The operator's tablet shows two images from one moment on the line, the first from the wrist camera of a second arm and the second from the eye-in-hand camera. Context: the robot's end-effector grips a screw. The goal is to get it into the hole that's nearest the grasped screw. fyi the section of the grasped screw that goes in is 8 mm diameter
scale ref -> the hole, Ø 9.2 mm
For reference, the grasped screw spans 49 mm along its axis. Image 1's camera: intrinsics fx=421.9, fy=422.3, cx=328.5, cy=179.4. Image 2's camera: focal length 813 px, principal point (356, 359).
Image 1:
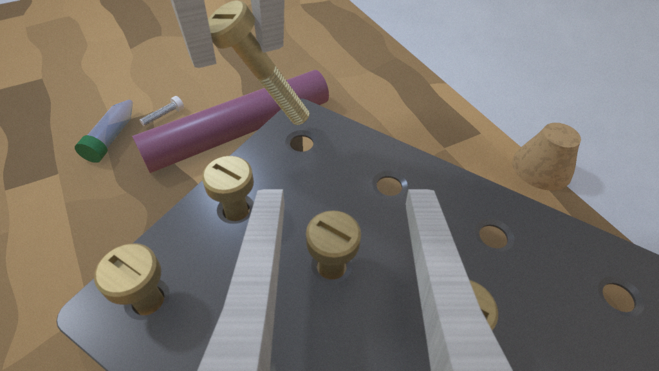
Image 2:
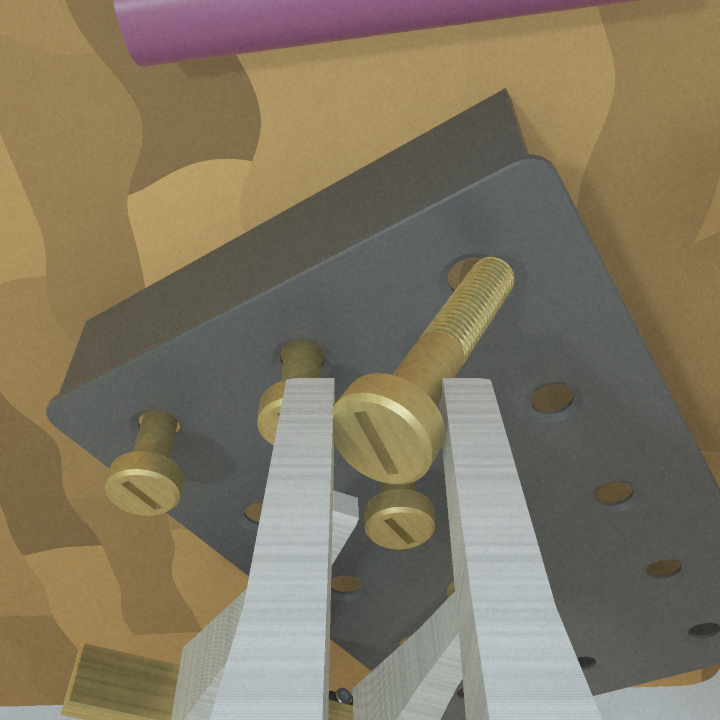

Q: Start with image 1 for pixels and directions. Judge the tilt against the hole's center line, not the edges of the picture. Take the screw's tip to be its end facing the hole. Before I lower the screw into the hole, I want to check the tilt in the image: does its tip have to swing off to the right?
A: No

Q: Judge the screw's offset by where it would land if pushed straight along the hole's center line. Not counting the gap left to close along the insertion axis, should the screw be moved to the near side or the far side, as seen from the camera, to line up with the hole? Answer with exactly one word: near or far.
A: near

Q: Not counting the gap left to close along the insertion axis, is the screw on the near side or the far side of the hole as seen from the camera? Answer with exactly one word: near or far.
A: far

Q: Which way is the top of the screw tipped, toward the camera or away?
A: toward

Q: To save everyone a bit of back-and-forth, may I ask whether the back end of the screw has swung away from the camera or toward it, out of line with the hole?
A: Toward
